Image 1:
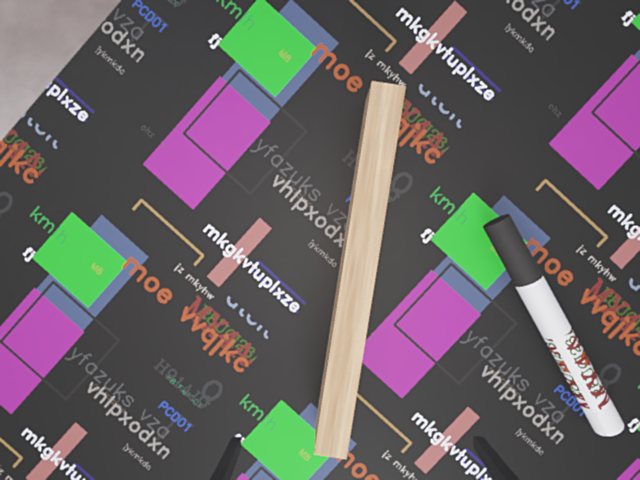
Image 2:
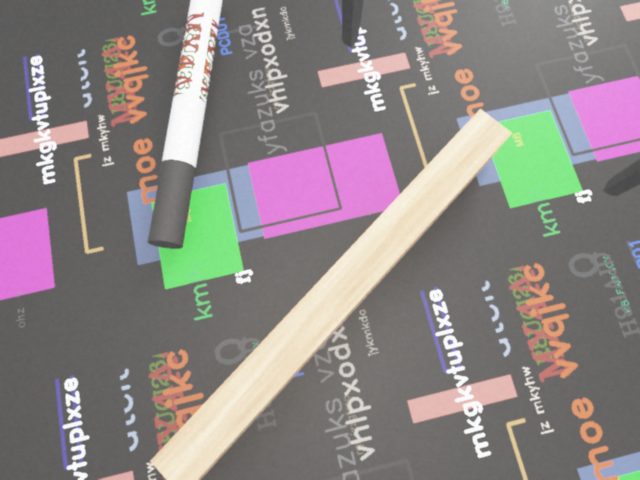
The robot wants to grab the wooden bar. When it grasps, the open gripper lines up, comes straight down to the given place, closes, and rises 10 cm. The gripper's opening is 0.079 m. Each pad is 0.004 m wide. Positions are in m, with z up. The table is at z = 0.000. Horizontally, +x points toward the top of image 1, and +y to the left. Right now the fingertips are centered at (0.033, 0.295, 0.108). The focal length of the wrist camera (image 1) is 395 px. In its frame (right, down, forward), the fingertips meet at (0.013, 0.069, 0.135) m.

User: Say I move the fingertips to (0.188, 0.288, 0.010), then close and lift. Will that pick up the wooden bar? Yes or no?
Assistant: No

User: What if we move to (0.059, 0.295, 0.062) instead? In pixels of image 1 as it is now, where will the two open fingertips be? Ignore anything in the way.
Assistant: (262, 330) and (436, 329)
